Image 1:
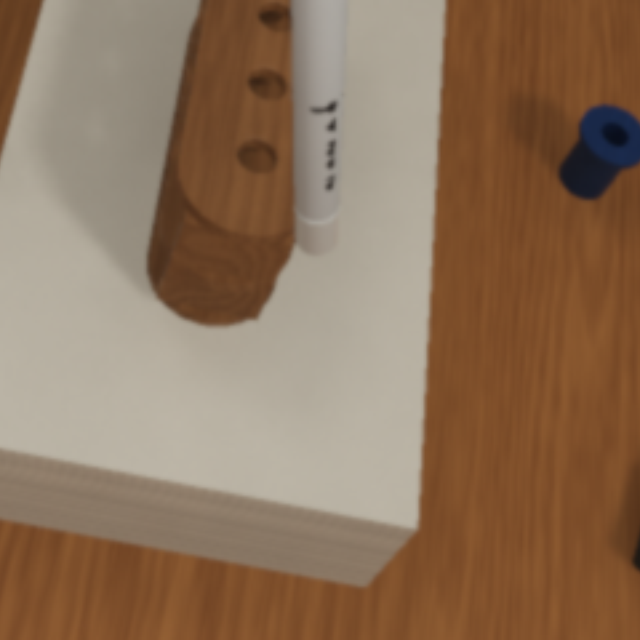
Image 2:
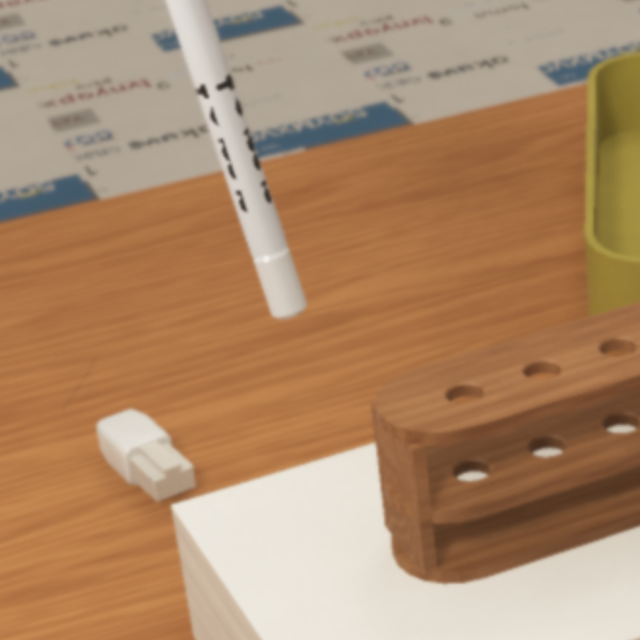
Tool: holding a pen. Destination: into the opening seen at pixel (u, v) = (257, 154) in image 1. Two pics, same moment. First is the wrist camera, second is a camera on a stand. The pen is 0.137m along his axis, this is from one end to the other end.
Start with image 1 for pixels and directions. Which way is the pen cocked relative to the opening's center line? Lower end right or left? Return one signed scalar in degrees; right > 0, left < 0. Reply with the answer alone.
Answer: 12
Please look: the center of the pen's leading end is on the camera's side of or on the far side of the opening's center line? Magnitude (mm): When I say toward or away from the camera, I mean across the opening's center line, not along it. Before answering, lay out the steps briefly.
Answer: Image 1: lower end at (316, 238), opening at (257, 154)
Image 2: lower end at (291, 313), opening at (464, 392)
Let g be the gap along the axis, d the offset away from image 1's camera, and s the offset to the right in image 1
s ≈ 16.1 mm
In image 1 it looks -9.3 mm out along the axis: 0.59 g + 0.81 d - 0.04 s = -9.3
In image 2 it looks 18.5 mm out along the axis: 0.86 g + 0.08 d - 0.5 s = 18.5
Solving: g = 34.2 mm, d = -35.6 mm
So: Camera's side, 35.6 mm
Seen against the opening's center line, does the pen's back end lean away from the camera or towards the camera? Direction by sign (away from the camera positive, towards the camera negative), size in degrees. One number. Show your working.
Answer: Lower end at (316, 238)
50 mm back along its center line: (318, 79)
If it were straight, that would be at (407, 59)
The difference has a component of 46.1 px towards the camera
At about 5.43 px/mm, that's 46.1 / 5.43 = 8.5 mm
Its back end leans asin(8.5 / 50) = 10° that way, so its lower end points away from the camera
So: -10
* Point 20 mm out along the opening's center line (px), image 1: (280, 97)
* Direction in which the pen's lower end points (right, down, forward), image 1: [0.00, 0.50, 0.87]
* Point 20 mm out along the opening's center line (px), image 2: (457, 310)
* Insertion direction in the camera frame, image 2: [0.07, 0.85, 0.52]
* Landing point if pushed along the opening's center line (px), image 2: (310, 458)
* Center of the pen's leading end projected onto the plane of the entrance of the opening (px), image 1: (269, 330)
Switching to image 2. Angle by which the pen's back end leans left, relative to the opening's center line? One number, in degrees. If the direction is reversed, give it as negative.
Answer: 11
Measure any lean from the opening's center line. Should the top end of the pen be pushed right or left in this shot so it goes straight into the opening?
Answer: Right.
